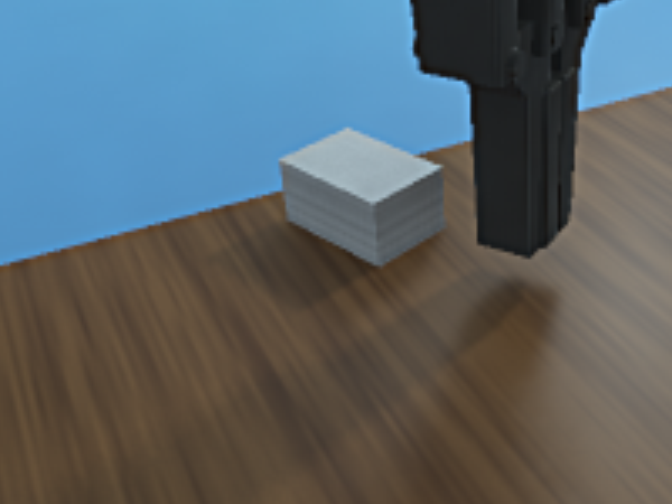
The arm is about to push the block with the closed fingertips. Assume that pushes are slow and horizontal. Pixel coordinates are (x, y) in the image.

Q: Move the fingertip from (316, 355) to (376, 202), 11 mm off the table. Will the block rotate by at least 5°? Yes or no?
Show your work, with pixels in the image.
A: In the image, it goes mostly up.
The center of mass is at (362, 194). Projected to the push's height, it's at (361, 181).
The push's line passes right of the center of mass.
Pushing up, right of the center of mass, turns it counterclockwise.
Answer: Yes
